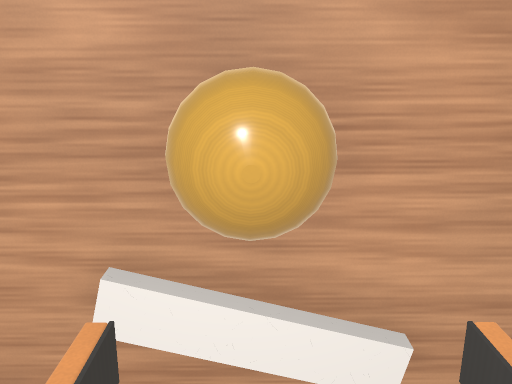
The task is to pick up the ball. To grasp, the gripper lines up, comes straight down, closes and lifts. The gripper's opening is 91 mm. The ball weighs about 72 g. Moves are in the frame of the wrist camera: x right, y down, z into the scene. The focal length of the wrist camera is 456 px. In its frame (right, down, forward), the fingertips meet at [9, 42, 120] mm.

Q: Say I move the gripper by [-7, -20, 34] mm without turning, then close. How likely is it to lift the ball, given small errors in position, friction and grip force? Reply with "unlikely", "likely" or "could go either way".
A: unlikely
